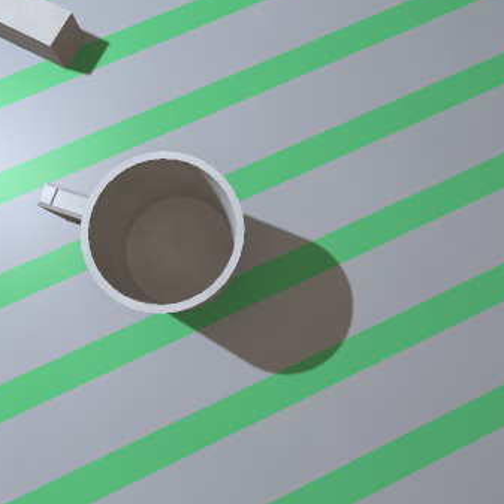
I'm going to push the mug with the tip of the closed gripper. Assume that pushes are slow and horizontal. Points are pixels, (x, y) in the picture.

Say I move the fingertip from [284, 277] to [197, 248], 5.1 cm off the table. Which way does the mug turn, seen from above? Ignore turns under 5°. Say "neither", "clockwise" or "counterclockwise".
neither
